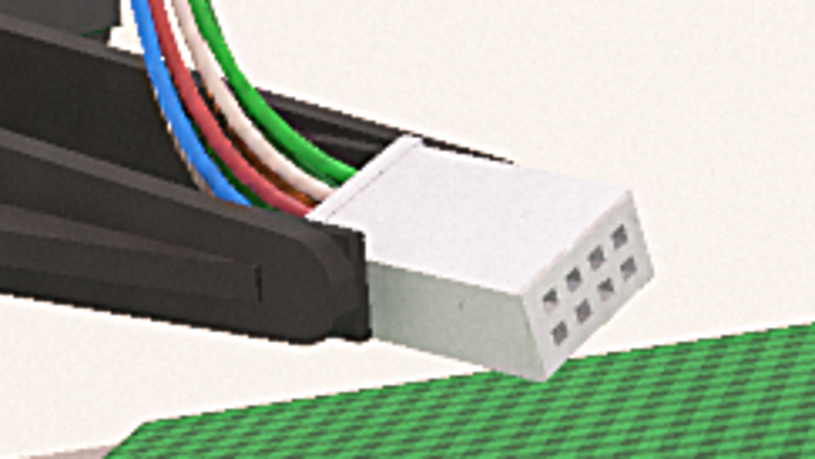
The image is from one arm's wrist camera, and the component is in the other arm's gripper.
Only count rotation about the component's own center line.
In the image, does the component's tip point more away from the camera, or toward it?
toward

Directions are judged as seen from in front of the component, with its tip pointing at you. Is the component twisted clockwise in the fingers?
no
